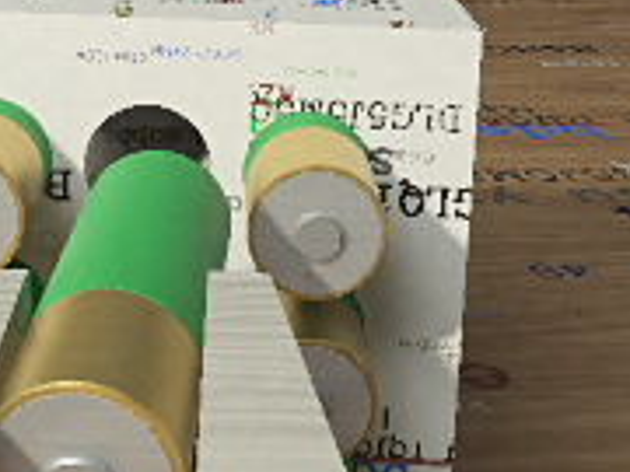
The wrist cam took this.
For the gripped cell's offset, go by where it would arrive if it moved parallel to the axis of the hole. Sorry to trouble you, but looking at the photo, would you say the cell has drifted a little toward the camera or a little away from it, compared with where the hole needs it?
toward
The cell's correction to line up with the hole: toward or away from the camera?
Away
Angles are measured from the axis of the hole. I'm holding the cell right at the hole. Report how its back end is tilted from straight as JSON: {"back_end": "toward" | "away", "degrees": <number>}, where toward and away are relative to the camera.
{"back_end": "away", "degrees": 3}
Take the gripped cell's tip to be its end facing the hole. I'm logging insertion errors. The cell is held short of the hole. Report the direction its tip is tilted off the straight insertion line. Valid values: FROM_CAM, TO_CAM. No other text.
TO_CAM
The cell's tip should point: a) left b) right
a
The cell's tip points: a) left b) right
b
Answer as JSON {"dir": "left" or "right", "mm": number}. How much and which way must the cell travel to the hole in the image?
{"dir": "left", "mm": 2.2}
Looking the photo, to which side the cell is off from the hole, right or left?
Right
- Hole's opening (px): (147, 166)
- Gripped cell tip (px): (158, 219)
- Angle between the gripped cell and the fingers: 3°
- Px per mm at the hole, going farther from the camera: 8.3
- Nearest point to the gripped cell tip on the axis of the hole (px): (130, 245)
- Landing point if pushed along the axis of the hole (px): (170, 143)
